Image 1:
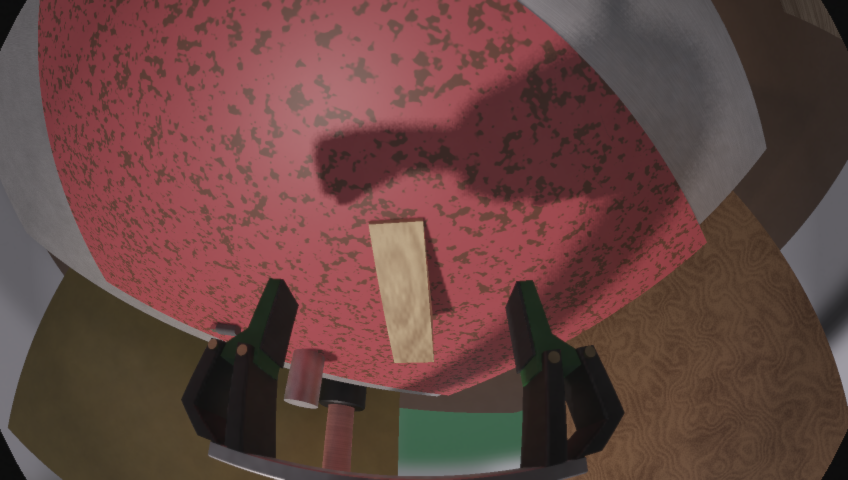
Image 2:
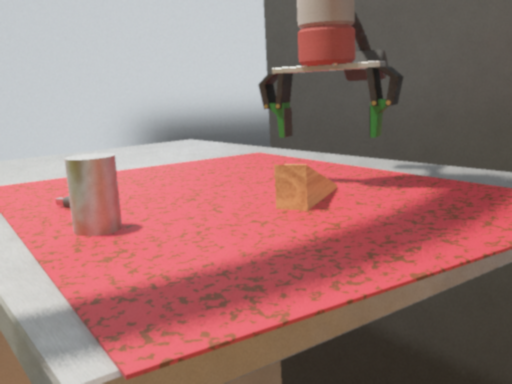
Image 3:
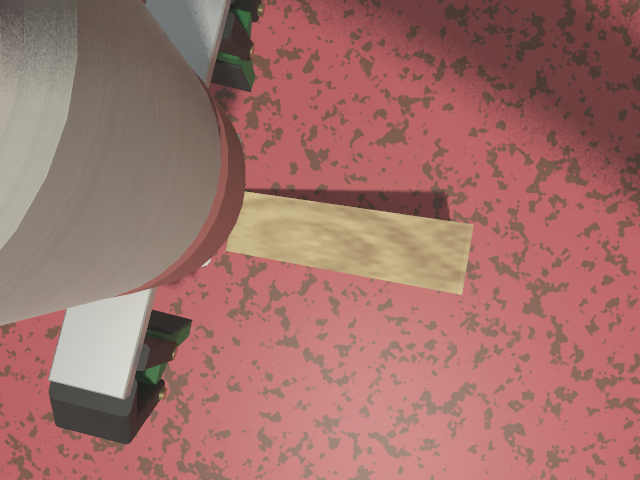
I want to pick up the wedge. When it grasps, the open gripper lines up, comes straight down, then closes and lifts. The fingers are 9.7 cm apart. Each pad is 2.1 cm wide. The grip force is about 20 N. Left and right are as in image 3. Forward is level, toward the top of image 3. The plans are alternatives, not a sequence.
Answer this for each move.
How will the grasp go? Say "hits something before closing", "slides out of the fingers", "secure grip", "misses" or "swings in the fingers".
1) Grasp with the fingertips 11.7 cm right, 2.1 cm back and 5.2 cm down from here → secure grip
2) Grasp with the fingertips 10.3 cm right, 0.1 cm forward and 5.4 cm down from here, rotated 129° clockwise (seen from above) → slides out of the fingers
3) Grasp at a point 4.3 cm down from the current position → misses
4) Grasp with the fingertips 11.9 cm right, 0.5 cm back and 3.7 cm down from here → secure grip
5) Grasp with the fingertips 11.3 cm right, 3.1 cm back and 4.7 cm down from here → secure grip
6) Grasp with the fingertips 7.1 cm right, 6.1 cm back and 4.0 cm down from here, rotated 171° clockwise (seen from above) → hits something before closing
